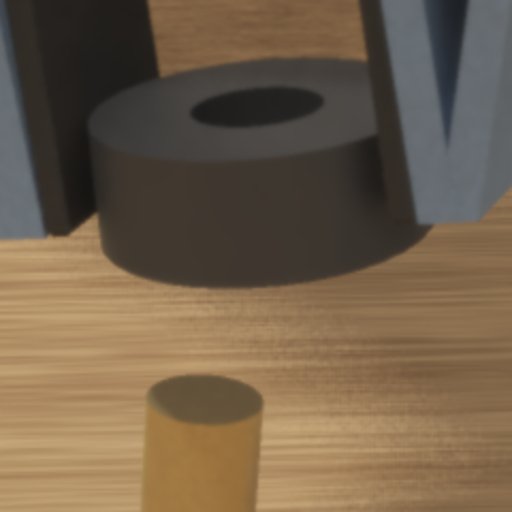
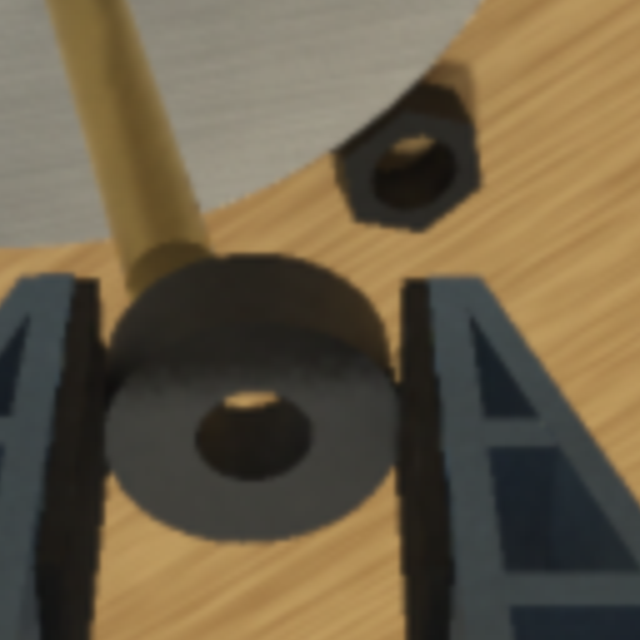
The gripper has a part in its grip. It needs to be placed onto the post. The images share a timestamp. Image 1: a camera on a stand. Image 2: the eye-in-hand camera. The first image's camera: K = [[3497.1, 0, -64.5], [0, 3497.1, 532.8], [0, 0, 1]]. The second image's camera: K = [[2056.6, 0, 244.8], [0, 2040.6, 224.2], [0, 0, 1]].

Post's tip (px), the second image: [173, 279]
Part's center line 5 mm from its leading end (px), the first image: [261, 160]
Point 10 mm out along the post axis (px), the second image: [197, 356]
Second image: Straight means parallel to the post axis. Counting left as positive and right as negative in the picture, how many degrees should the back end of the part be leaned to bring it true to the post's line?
-9°
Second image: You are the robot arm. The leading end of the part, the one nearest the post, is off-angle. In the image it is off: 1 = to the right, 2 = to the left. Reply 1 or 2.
1
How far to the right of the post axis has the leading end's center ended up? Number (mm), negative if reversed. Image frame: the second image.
3.5
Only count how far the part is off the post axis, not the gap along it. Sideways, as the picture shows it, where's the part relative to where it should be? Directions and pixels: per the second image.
Too far right
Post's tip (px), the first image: [204, 399]
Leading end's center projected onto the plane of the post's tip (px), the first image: [256, 404]
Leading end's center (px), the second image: [247, 363]
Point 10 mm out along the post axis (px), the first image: [213, 264]
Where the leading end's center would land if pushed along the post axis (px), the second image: [214, 265]
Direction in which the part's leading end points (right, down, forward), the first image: [0.12, 0.91, 0.39]
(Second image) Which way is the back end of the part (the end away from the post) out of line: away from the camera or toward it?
Toward it
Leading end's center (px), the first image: [268, 232]
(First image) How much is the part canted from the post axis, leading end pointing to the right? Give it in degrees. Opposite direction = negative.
8
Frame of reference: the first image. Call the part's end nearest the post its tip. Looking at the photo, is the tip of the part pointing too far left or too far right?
It's pointing too far right.
